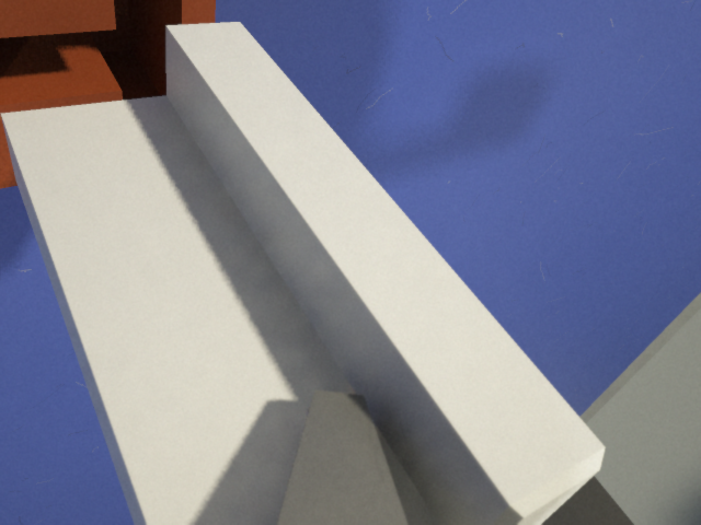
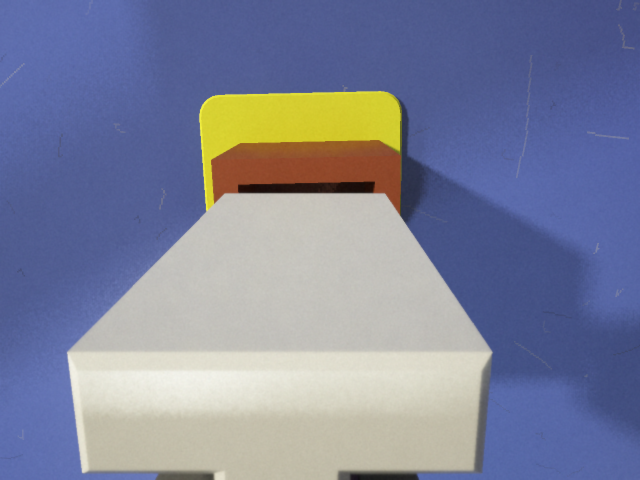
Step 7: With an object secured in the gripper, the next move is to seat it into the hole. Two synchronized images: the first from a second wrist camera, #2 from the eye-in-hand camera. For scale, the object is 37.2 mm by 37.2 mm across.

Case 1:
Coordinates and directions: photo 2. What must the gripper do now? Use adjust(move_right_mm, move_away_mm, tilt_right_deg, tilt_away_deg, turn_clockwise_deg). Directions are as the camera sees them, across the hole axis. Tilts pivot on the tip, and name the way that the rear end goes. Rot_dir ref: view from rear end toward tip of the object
adjust(0.3, 1.1, 0, 0, -1)
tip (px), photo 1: [127, 128]
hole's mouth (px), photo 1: [86, 64]
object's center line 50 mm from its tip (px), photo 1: [248, 348]
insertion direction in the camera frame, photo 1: [-0.50, -0.68, 0.53]
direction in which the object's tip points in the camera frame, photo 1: [-0.50, -0.68, 0.53]
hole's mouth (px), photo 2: [308, 249]
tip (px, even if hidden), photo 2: [305, 268]
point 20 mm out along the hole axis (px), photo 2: [306, 270]
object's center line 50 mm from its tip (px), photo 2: [297, 364]
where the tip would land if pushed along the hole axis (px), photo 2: [307, 245]
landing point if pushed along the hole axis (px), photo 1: [92, 62]
